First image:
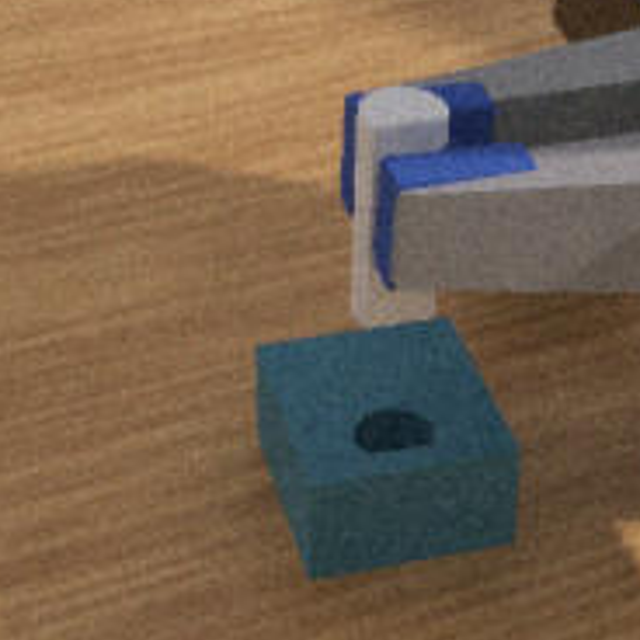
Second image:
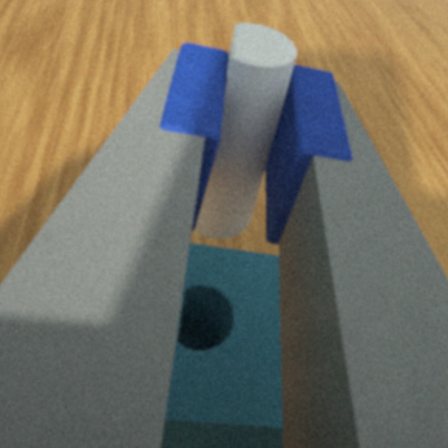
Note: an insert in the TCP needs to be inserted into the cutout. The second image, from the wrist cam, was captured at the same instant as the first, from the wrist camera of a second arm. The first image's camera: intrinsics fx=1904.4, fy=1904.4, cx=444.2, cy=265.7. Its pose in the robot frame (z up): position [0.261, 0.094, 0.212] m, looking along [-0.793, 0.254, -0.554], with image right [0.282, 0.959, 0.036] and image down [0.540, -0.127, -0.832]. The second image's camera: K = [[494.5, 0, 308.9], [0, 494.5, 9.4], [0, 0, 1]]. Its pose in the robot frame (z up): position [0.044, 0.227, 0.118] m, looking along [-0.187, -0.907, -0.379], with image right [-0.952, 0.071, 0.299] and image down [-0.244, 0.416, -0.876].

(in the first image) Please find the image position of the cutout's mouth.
(395, 433)
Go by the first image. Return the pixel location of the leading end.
(392, 310)
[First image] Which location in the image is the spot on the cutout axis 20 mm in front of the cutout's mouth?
(398, 331)
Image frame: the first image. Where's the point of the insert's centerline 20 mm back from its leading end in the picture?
(398, 202)
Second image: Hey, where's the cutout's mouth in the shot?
(201, 315)
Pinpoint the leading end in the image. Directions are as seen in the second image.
(217, 211)
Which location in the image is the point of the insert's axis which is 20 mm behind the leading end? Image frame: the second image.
(237, 124)
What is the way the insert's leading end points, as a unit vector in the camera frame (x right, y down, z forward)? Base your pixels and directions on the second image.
[-0.24, 0.89, 0.39]
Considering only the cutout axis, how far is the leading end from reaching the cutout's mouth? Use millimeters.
26.3 mm
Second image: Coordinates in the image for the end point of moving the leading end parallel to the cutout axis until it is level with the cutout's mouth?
(187, 304)
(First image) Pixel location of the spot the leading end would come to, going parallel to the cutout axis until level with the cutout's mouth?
(389, 446)
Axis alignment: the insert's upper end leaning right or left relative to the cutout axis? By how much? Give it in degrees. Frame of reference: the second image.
3° left
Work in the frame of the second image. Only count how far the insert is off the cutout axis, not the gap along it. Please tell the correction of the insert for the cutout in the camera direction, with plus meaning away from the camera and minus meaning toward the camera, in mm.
-1.3 mm
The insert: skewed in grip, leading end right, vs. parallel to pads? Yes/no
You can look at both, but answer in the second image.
Yes
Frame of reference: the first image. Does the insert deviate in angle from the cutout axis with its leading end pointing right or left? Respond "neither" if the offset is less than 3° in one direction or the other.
neither
